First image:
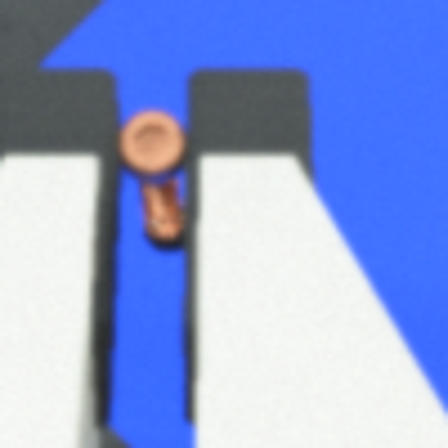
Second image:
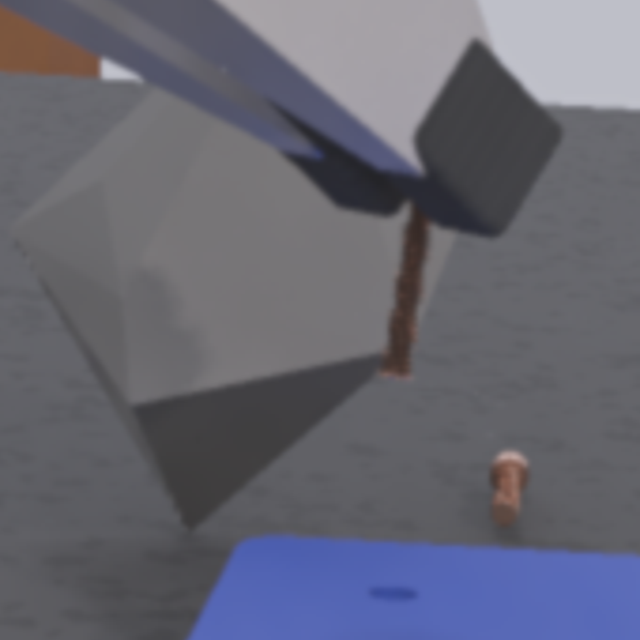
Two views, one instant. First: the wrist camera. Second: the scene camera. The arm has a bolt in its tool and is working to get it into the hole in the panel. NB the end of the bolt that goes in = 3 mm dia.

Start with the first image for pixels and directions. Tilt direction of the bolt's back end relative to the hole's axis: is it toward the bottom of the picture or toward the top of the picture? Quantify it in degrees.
9 deg up
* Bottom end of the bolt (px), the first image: (163, 218)
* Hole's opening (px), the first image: (168, 228)
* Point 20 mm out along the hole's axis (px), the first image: (162, 206)
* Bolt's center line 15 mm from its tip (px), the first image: (155, 165)
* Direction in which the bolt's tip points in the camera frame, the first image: [0.01, 0.26, 0.96]
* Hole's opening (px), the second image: (393, 593)
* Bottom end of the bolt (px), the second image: (394, 377)
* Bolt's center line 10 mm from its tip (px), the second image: (413, 259)
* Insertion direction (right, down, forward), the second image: [-0.02, 0.96, 0.27]
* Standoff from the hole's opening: 19.0 mm
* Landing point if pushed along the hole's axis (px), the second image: (386, 595)
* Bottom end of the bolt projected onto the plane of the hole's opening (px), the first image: (169, 238)
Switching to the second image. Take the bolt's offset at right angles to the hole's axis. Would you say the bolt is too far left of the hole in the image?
Yes
